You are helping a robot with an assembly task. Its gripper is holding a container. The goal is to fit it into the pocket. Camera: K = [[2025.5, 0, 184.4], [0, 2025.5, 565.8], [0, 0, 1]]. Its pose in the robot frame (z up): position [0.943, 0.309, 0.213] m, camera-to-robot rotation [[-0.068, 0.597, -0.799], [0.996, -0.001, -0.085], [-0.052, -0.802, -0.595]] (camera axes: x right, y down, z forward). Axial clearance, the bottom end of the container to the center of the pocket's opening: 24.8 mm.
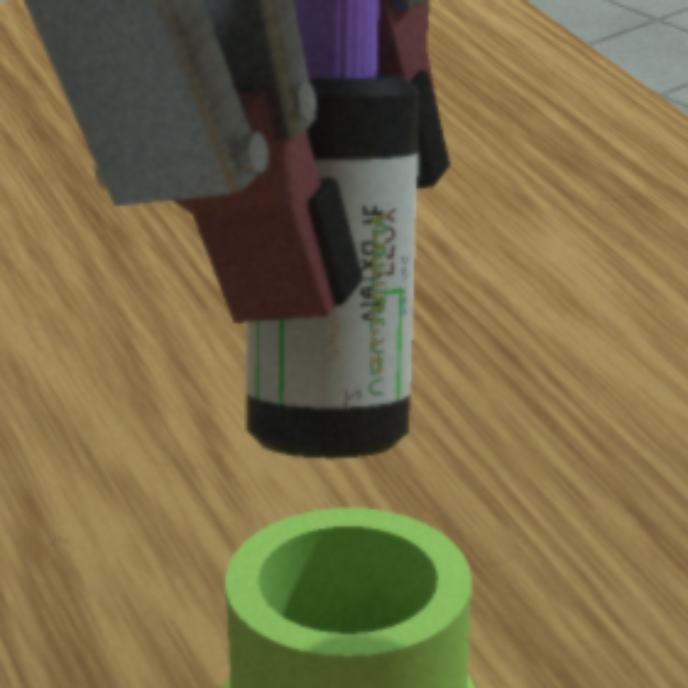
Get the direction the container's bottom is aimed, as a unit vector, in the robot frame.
[0.34, -0.02, -0.94]
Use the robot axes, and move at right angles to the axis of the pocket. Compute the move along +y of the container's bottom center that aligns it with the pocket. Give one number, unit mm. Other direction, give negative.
3
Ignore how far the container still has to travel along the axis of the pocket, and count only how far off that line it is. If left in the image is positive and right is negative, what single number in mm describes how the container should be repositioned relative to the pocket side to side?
-3 mm
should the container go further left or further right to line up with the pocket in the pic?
further right
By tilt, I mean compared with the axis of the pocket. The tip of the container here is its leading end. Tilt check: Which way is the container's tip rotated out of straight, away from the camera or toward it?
The tip is rotated 20° toward the camera.
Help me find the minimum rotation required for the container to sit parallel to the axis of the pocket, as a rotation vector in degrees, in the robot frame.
[1, 20, 0]
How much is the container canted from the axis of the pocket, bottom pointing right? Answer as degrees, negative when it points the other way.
-2
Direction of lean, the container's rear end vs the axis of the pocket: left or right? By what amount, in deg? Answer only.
Right, 2 degrees
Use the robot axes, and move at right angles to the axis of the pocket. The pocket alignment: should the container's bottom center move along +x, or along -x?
-x
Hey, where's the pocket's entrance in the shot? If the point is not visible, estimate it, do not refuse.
(347, 578)
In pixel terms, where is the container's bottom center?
(326, 442)
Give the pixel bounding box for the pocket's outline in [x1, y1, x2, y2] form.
[258, 526, 437, 633]
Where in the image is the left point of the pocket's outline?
(258, 578)
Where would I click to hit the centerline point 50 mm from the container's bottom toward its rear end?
(333, 74)
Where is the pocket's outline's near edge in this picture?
(348, 633)
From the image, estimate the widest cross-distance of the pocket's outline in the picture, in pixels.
178 px
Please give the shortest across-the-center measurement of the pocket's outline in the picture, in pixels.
107 px
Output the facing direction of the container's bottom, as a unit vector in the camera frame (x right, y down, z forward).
[0.00, 0.96, 0.29]
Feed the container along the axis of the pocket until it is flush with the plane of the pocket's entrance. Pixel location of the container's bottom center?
(328, 584)
